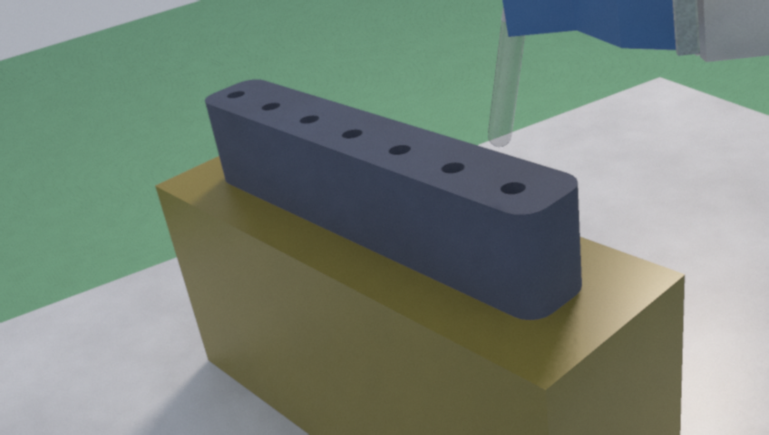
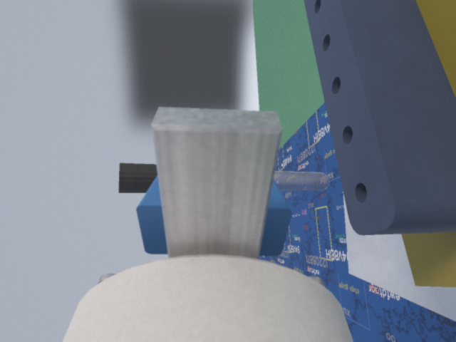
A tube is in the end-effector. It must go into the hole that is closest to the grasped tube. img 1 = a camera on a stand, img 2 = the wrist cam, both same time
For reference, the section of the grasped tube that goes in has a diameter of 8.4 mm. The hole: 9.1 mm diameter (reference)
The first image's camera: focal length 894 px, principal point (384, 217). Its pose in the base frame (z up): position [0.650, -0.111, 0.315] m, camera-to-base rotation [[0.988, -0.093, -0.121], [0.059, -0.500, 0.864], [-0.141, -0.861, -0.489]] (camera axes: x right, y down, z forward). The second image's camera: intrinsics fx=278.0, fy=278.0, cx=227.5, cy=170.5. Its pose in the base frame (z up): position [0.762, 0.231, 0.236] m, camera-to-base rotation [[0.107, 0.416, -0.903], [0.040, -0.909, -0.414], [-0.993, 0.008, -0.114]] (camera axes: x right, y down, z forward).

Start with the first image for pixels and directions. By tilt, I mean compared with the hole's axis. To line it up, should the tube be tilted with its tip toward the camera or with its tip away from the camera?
Tilt it 8° with its tip away from the camera.

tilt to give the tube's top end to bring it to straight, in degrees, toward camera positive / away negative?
+8°

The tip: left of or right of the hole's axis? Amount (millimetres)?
4.0 mm left

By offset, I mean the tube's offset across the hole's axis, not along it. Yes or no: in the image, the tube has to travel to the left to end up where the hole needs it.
No

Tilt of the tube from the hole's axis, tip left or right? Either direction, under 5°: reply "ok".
Left

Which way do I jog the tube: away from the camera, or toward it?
toward
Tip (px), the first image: (498, 146)
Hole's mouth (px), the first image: (513, 188)
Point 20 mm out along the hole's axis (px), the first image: (508, 137)
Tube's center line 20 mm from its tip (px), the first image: (505, 90)
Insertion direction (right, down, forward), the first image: [0.14, 0.86, 0.49]
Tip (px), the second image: (326, 181)
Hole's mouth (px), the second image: (360, 192)
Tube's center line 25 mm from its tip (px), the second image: (279, 180)
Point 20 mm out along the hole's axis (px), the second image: (318, 193)
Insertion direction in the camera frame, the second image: [0.99, -0.01, 0.11]
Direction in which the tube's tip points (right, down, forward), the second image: [0.94, 0.03, 0.35]
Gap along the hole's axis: 15.2 mm
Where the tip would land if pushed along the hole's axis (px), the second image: (358, 181)
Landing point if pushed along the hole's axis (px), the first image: (501, 184)
